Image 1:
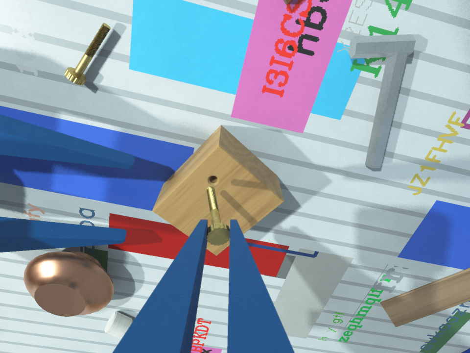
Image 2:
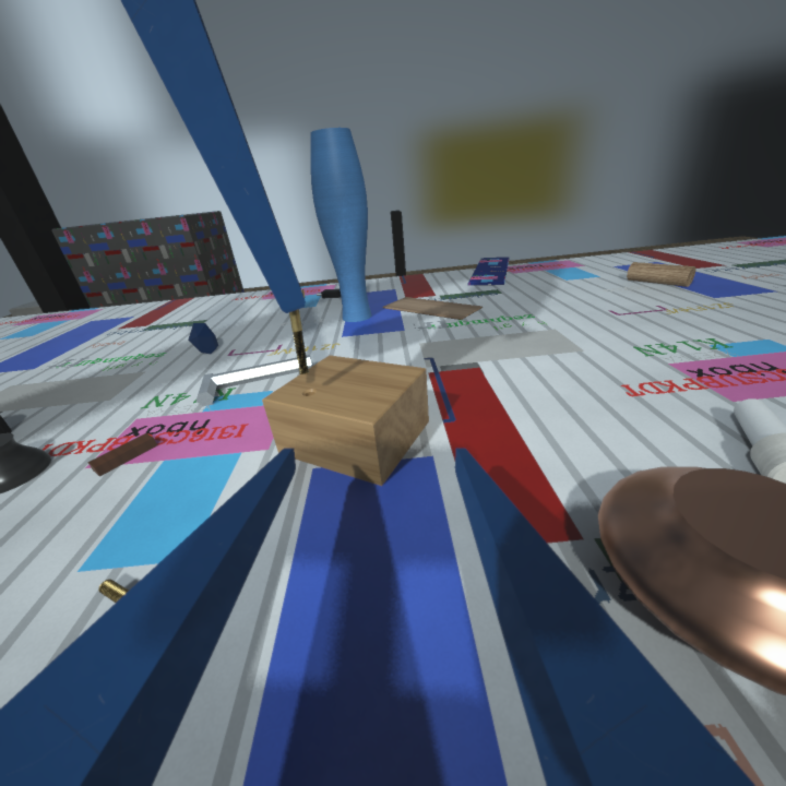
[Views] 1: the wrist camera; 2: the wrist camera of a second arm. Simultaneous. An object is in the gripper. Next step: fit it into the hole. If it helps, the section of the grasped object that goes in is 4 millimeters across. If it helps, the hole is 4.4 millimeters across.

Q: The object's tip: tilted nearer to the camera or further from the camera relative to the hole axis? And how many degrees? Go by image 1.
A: Nearer, 2.2 degrees
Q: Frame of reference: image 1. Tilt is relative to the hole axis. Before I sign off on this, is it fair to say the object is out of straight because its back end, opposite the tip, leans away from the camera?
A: Yes
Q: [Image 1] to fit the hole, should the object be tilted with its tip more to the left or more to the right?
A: right
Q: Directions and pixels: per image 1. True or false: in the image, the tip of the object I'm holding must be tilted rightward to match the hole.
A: True
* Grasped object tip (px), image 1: [210, 189]
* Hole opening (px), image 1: [213, 180]
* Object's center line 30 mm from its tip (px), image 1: [218, 232]
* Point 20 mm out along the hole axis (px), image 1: [210, 202]
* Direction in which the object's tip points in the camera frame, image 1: [-0.17, -0.53, 0.83]
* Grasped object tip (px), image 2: [304, 373]
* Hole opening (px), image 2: [309, 392]
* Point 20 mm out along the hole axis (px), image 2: [299, 348]
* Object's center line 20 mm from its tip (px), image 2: [296, 323]
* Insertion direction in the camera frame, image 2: [0.09, 0.87, 0.49]
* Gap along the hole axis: 9.4 mm
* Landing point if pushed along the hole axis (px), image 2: [309, 393]
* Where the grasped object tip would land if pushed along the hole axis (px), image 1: [211, 180]
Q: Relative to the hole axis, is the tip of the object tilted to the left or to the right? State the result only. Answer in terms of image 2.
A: Left
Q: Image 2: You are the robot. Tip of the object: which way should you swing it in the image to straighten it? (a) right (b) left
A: a
